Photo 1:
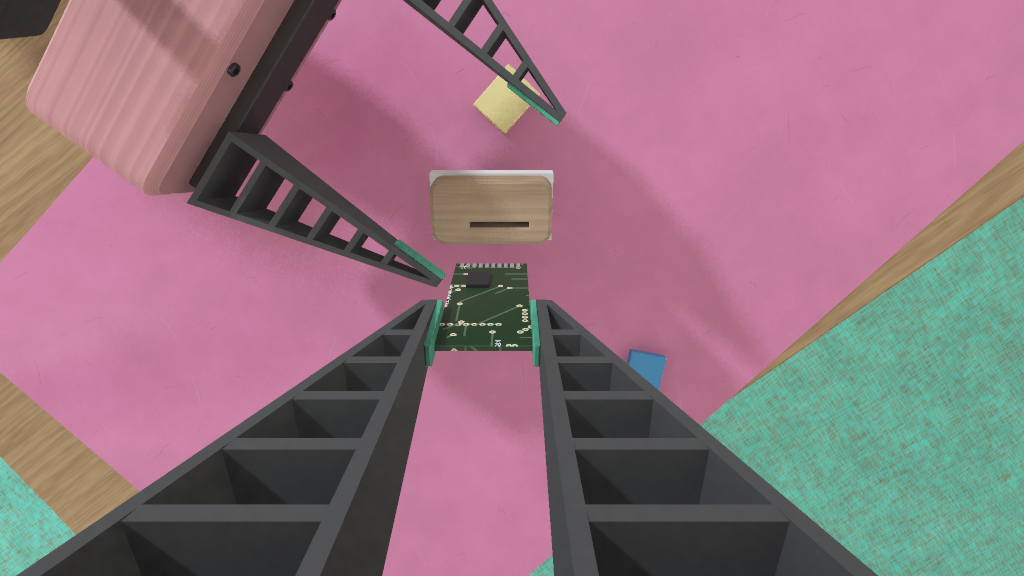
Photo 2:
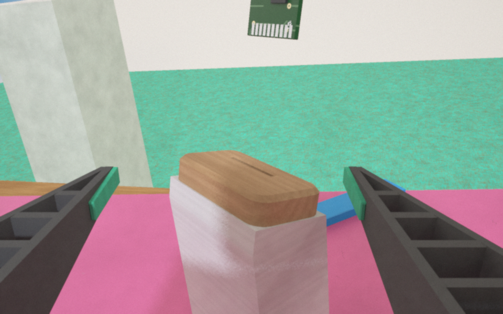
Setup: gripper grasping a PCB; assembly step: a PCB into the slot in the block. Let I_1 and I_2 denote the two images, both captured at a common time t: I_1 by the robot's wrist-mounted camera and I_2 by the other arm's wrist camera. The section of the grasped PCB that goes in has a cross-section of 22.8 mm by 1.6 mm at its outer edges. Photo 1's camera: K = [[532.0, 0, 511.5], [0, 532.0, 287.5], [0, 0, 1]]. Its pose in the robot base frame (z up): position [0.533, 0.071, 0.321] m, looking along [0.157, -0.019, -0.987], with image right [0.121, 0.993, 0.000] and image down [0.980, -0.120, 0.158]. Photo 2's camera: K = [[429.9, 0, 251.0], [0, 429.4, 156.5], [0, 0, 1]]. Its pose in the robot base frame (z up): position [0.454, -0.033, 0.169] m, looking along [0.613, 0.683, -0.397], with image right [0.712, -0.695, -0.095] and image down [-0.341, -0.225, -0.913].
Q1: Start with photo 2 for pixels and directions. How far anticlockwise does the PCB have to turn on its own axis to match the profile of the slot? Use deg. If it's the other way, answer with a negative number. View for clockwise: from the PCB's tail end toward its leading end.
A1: 0
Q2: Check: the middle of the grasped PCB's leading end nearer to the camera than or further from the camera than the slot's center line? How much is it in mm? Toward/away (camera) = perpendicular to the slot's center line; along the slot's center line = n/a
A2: Nearer, 0.6 mm
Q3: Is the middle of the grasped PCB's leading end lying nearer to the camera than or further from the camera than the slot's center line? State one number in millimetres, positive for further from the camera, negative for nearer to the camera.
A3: -0.6
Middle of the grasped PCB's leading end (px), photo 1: (491, 265)
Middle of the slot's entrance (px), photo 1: (499, 225)
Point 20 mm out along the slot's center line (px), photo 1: (498, 241)
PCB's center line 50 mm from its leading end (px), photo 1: (484, 341)
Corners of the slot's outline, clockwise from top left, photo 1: (469, 222), (528, 222), (528, 227), (469, 227)
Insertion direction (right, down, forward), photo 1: [0.00, -0.40, 0.92]
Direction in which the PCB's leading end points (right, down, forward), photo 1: [0.00, -0.40, 0.92]
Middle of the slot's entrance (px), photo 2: (251, 165)
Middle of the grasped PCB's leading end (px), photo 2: (271, 37)
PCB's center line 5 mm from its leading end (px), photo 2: (272, 20)
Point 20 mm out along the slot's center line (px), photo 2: (257, 106)
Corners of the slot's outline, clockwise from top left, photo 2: (229, 156), (234, 155), (276, 175), (271, 175)
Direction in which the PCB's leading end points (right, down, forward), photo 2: [-0.10, 0.96, 0.25]
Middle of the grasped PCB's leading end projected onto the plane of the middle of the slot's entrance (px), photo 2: (256, 166)
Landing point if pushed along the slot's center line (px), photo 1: (495, 227)
